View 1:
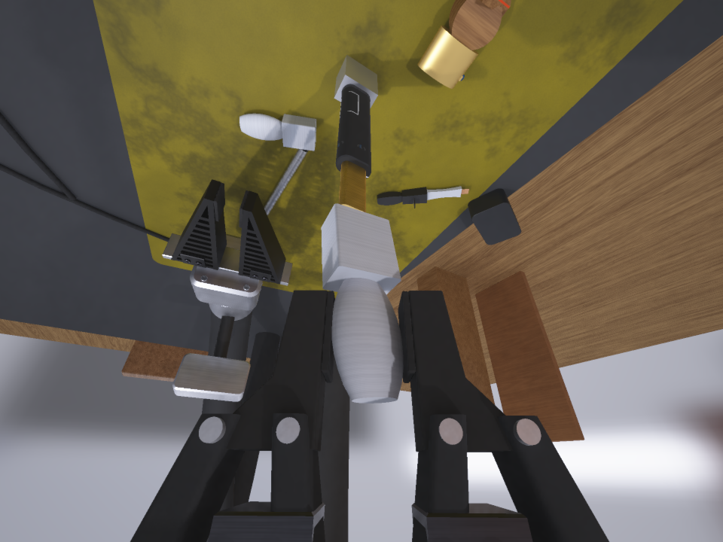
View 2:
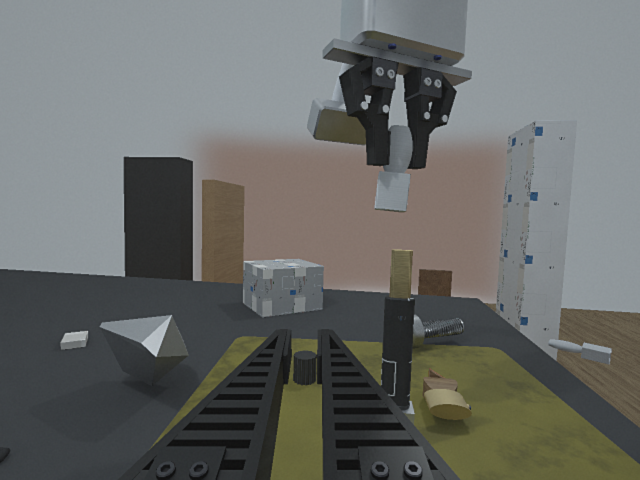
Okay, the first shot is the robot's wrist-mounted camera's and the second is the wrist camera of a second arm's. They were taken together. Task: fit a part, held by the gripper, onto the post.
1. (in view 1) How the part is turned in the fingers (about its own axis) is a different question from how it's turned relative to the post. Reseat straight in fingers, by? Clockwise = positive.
-28°

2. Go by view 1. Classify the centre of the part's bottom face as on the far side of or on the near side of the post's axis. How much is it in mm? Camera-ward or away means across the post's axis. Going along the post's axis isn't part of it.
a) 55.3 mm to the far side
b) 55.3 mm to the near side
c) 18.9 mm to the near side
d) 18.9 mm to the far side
c

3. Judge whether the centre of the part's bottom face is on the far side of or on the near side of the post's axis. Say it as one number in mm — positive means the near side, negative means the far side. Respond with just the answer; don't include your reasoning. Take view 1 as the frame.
+18.9

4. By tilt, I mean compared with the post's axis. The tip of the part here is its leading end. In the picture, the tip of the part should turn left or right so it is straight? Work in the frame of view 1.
right

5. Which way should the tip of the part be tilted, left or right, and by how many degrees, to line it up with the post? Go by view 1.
Right, 6 degrees

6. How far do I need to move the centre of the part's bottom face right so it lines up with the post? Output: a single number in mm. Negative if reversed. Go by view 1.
-1.2

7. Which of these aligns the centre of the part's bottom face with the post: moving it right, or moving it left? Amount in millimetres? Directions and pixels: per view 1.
1.2 mm left

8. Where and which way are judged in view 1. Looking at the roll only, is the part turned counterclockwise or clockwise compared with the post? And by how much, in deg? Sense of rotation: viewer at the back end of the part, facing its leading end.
2° counterclockwise
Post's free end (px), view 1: (352, 211)
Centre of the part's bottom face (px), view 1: (355, 223)
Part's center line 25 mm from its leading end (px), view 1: (362, 286)
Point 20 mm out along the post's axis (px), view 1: (351, 247)
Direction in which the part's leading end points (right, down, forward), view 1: [-0.09, -0.82, 0.57]
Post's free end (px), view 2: (402, 250)
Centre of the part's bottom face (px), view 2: (389, 210)
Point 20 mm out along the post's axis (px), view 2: (403, 218)
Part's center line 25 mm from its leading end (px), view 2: (394, 173)
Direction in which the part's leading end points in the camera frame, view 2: [-0.11, 0.99, 0.02]
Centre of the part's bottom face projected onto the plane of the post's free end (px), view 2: (388, 247)
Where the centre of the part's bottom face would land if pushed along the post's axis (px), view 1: (356, 176)
